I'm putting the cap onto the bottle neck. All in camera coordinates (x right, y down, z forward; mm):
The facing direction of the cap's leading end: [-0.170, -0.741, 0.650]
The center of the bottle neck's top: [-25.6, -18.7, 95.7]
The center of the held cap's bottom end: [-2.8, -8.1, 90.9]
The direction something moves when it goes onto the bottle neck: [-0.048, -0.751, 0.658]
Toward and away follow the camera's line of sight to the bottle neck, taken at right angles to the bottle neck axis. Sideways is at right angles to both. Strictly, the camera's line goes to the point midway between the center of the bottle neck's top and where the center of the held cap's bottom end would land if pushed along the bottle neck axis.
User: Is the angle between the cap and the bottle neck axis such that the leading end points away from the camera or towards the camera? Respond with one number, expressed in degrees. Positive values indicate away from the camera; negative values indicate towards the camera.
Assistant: +1
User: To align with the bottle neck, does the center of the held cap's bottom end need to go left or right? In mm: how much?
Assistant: left, 22 mm
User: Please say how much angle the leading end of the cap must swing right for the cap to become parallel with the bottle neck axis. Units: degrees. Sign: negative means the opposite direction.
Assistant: +7
